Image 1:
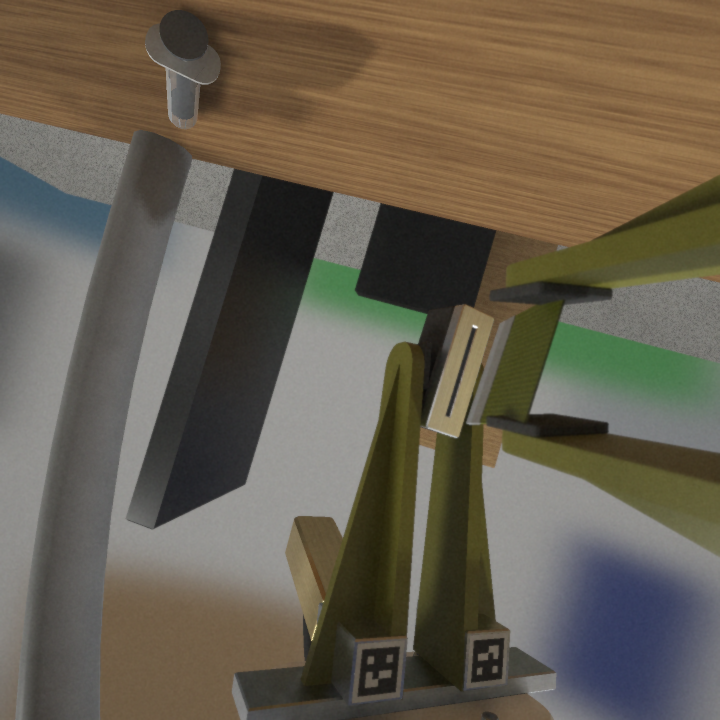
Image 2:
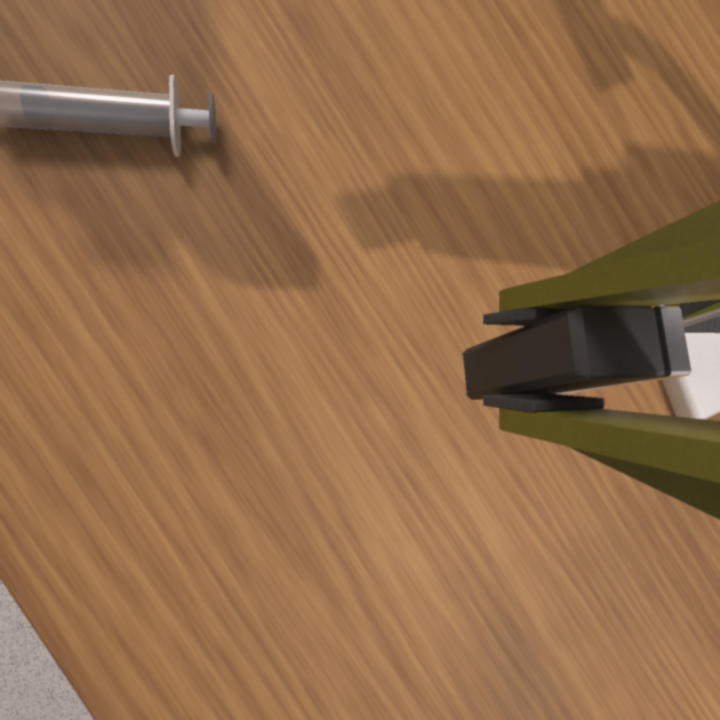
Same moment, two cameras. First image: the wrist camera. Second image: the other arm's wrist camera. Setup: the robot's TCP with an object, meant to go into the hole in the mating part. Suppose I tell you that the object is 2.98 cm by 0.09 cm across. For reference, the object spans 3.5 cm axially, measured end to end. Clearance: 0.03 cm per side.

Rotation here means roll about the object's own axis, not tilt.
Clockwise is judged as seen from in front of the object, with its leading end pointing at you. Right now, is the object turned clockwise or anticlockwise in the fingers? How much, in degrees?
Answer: 21° anticlockwise
